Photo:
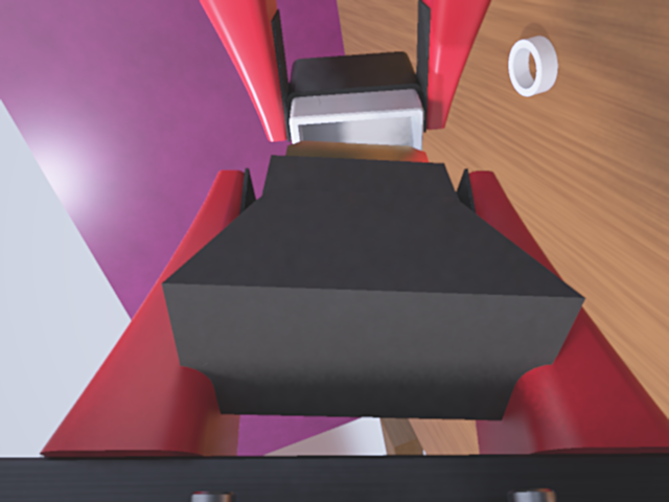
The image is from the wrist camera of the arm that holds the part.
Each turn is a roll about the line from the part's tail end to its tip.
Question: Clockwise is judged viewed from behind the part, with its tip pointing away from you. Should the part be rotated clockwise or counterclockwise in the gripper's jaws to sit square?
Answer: Counterclockwise
